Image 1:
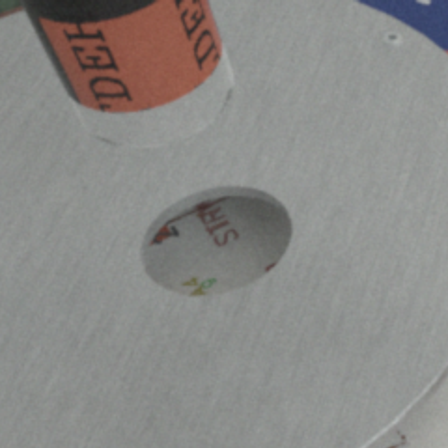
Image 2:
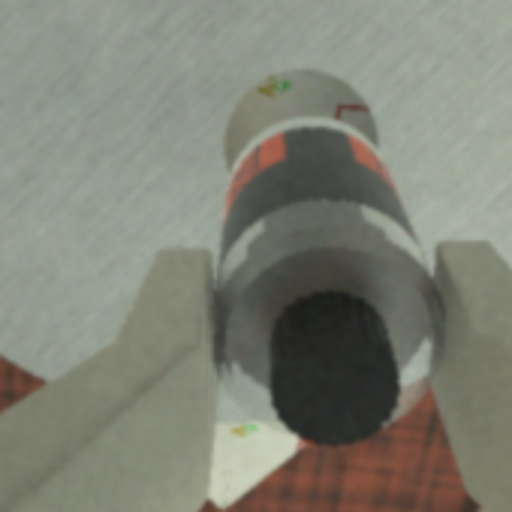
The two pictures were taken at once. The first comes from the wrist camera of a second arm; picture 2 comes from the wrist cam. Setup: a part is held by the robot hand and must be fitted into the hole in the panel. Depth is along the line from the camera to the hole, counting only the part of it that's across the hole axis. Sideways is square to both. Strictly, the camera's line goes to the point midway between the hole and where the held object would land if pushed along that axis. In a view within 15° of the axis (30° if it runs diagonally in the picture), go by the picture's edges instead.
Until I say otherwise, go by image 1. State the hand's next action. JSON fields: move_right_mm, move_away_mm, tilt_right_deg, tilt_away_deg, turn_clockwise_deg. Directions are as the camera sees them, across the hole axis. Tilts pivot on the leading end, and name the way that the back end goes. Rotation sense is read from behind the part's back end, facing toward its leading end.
{"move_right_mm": -0.1, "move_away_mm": -0.3, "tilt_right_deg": 0, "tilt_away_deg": 0, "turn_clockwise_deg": 0}
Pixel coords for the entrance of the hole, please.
[216, 238]
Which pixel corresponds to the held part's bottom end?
[160, 102]
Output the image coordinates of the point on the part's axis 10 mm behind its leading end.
[141, 58]
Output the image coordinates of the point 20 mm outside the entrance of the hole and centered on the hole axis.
[188, 170]
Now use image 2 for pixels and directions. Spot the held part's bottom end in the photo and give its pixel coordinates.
[308, 196]
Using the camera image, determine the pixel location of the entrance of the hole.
[301, 148]
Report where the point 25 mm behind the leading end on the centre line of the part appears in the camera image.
[314, 240]
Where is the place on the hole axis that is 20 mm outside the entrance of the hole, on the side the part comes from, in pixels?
[304, 173]
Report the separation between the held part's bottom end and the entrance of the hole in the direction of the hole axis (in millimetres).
37.1
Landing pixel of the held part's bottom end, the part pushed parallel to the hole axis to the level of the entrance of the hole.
[302, 147]
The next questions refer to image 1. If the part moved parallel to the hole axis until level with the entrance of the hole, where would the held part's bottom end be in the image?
[216, 237]
